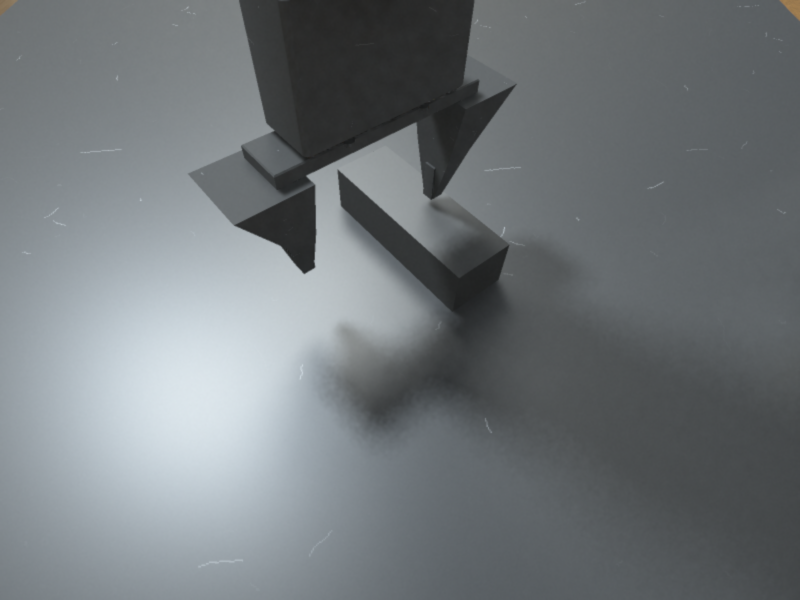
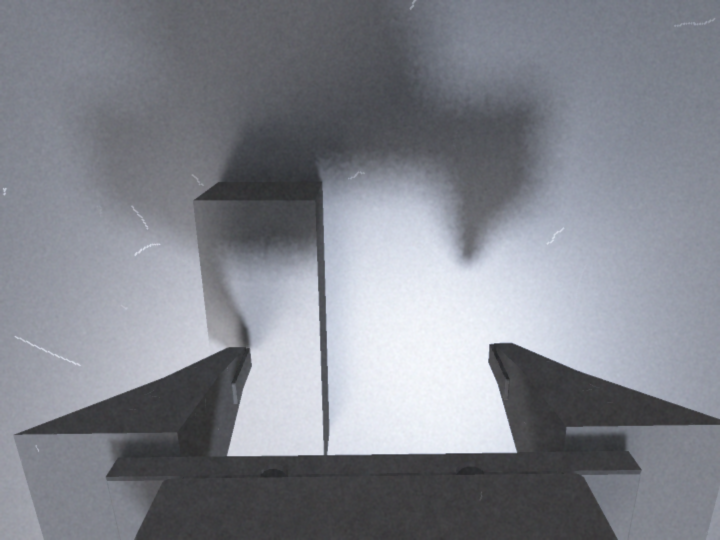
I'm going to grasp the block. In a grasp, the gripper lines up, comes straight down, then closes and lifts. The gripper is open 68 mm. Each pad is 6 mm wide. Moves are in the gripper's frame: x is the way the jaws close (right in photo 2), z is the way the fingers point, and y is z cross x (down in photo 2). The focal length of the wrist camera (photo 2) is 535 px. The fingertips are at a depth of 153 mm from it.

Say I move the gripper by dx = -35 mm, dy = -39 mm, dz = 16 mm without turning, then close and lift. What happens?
It's held firmly, and lifts cleanly.

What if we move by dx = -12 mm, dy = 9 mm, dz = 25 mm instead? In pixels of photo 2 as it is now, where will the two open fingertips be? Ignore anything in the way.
[232, 343] and [434, 340]
